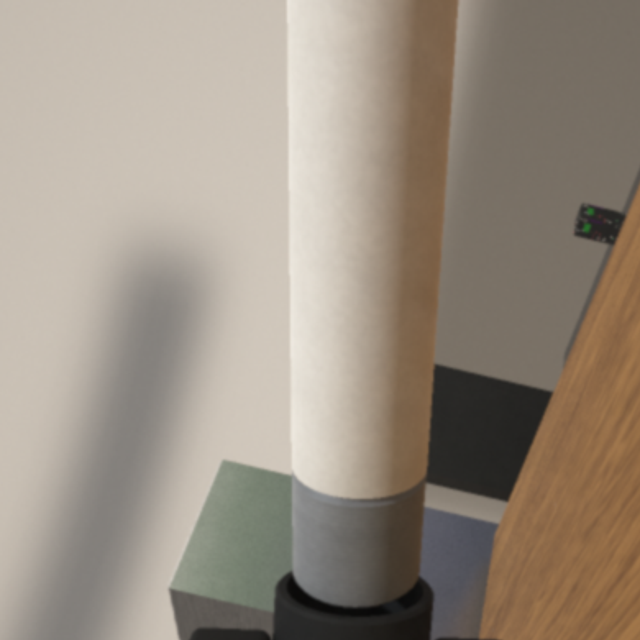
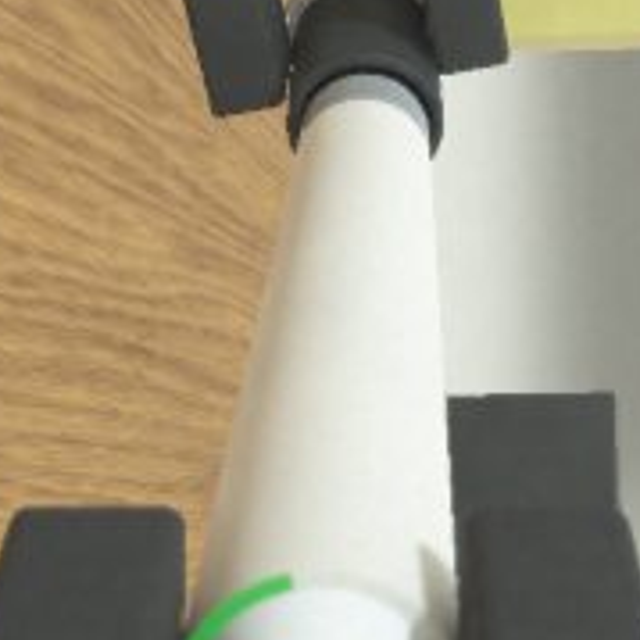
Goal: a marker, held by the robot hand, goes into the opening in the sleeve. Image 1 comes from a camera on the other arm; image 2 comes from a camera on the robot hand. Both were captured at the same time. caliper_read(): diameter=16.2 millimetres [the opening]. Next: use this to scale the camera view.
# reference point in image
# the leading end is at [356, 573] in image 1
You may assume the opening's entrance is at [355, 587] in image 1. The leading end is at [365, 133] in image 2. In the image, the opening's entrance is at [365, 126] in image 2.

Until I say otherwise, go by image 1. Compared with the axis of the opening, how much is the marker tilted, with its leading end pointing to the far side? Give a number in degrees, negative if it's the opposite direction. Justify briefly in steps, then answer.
If it were straight, the marker would be seen about 68° from end-on
It's seen about 54° from end-on
Its rear end leans 68 - 54 = 14° to the near side, so its leading end points to the far side
Final answer: 14
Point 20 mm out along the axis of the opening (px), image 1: [366, 421]
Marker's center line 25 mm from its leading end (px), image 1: [362, 378]
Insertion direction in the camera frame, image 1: [-0.08, 0.98, 0.19]
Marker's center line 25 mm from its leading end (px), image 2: [360, 189]
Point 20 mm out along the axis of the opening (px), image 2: [365, 211]
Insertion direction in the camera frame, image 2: [-0.10, -0.40, 0.91]
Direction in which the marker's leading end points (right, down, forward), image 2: [-0.09, -0.16, 0.98]
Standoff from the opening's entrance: 1.7 mm
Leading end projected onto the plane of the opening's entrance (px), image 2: [365, 127]
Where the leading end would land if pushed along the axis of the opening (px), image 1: [355, 587]
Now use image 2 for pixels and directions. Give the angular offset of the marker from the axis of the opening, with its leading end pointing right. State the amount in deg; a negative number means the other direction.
1
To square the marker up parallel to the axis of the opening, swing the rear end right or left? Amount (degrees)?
1° right
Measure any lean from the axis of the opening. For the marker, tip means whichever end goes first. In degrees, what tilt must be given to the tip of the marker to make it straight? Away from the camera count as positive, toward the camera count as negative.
-14°
